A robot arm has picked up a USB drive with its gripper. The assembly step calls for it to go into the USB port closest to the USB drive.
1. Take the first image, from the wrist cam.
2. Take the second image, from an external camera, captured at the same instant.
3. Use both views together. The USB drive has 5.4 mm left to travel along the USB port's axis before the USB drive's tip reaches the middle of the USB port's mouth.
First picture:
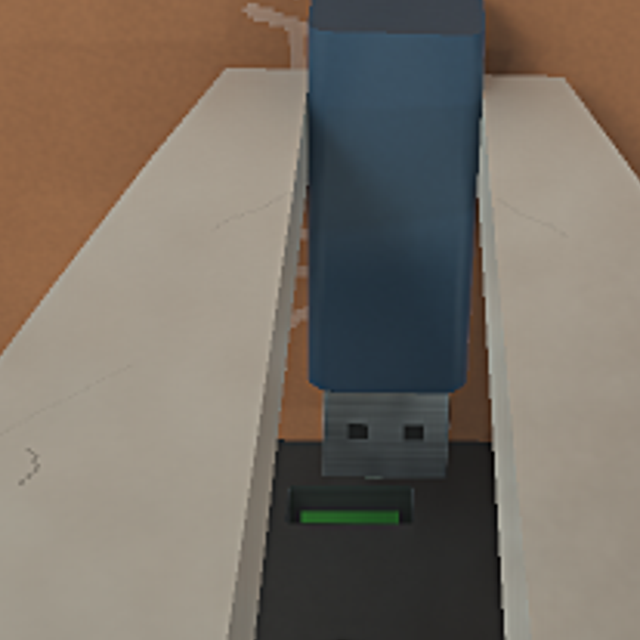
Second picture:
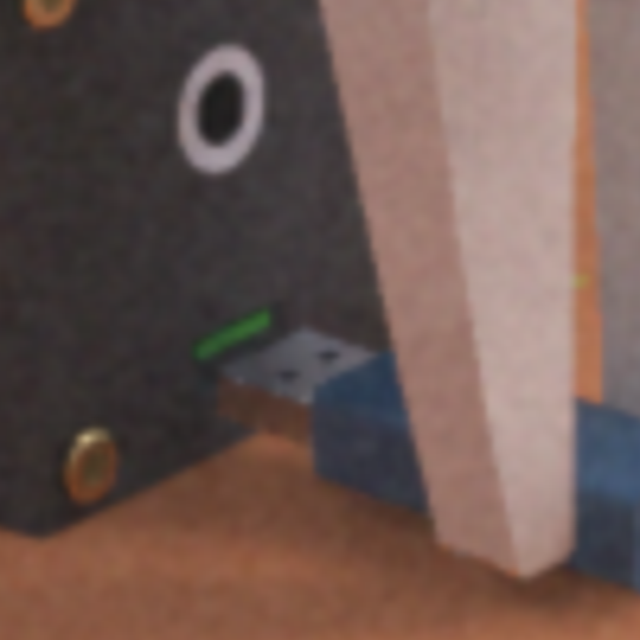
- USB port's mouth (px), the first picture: (350, 504)
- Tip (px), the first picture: (385, 463)
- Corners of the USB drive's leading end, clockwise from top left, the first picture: (324, 447), (445, 449), (446, 479), (322, 477)
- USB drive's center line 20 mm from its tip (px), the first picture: (389, 293)
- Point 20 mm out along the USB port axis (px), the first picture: (350, 347)
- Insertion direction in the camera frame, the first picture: [-0.03, 0.86, 0.50]
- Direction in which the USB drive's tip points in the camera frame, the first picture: [-0.04, 0.89, 0.45]
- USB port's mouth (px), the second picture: (240, 346)
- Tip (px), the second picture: (261, 372)
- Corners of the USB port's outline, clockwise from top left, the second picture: (191, 341), (285, 296), (289, 350), (196, 396)
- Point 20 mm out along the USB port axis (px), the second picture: (410, 391)
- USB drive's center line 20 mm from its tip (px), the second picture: (431, 431)
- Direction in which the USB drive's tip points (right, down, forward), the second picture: [-0.67, -0.19, 0.72]
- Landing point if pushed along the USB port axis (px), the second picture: (216, 359)
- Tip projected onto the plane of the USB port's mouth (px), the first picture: (384, 503)
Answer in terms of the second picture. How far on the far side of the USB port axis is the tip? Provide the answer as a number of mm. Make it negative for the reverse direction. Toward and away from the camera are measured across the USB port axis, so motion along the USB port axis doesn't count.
-2.9
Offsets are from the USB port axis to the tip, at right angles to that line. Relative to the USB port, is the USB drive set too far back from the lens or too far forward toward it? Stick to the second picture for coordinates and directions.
Too far forward toward the lens, 2.9 mm.
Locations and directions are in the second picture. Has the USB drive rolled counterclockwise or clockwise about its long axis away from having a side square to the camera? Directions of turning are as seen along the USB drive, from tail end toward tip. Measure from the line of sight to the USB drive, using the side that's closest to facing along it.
Counterclockwise
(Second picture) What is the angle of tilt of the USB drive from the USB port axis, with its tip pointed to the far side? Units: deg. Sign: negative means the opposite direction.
-1
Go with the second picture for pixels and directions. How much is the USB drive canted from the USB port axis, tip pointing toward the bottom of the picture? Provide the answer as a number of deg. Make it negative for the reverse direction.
-3
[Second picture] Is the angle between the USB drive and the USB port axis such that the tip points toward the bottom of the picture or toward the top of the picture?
Up
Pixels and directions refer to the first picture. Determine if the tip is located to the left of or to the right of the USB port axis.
Right
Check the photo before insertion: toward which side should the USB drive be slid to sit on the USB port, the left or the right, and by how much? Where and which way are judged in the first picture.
The left, 3.4 mm
